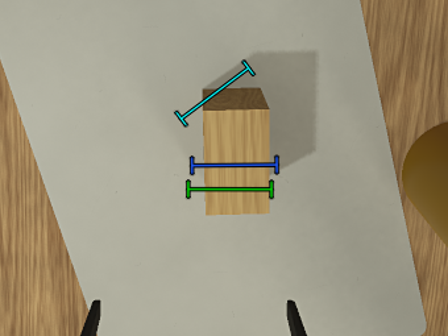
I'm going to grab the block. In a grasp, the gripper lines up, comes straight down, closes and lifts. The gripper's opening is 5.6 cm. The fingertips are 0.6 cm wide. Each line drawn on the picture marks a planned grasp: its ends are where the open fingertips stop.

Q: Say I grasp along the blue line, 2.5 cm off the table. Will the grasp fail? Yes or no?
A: No
